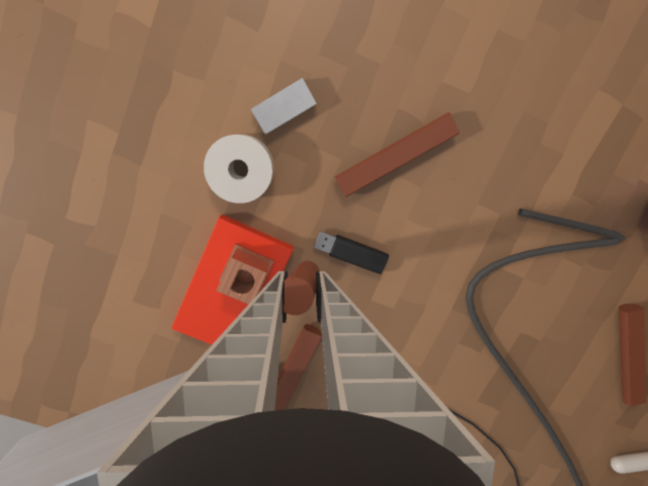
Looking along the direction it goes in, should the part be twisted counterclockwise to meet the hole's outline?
No.
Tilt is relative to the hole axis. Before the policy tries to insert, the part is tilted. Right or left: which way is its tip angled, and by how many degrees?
Right, 7 degrees
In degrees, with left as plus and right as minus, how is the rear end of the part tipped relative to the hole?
+7°
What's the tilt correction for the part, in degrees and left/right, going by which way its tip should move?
7° left
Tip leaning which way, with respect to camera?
Away from the camera.
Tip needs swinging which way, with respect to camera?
Toward the camera.
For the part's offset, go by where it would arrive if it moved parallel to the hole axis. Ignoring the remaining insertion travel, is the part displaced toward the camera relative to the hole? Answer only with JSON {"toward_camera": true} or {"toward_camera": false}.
{"toward_camera": true}
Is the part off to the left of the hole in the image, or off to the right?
It's off to the right.
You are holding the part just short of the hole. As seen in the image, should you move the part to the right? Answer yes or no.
No
